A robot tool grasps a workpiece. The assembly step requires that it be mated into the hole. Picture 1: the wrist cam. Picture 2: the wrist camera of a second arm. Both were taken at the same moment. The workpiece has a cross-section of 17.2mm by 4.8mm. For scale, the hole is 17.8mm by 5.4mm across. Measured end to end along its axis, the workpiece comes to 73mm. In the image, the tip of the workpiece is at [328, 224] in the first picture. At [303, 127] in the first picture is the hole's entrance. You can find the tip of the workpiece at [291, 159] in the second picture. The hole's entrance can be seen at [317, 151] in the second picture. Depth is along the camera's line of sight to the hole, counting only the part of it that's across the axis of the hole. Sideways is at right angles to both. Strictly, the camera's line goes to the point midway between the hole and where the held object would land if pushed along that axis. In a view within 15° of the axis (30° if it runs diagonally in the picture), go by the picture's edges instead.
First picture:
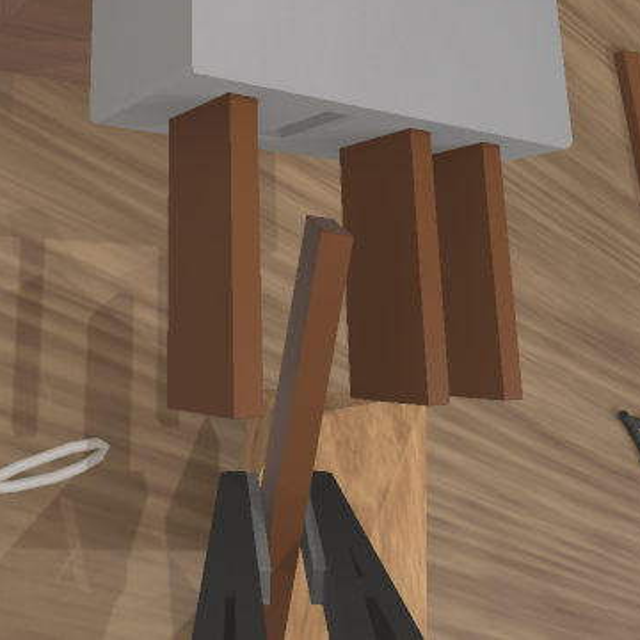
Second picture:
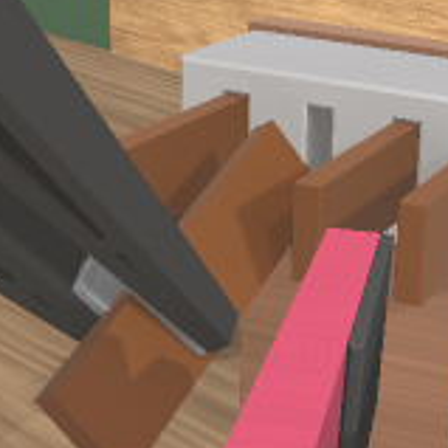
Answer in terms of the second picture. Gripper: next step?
Tilt the workpiece's tail end 15.9° toward the top of the picture and 10.5° to the near side, pivoting on its leading end. Twist it 31.7° clockwise, as seen from its tail end. Shift the workpiece 1.1 mm toward the bottom of the picture and 3.4 mm to the far side. Then push it straight in.
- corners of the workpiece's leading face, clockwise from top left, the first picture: [306, 214], [334, 219], [353, 236], [321, 230]
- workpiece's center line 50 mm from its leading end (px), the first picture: [277, 525]
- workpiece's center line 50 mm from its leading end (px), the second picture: [160, 335]
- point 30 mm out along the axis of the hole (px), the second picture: [245, 192]
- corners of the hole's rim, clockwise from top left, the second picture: [306, 105], [331, 109], [327, 196], [302, 191]
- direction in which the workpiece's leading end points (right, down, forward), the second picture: [0.32, -0.58, 0.75]
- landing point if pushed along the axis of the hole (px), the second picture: [327, 139]
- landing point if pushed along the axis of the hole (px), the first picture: [324, 125]

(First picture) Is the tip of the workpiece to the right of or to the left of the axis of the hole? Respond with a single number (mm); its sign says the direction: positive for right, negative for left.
3.5

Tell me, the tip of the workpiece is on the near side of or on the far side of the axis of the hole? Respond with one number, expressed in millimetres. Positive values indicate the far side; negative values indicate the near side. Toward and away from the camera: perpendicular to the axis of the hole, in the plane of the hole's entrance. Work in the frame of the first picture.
-0.7
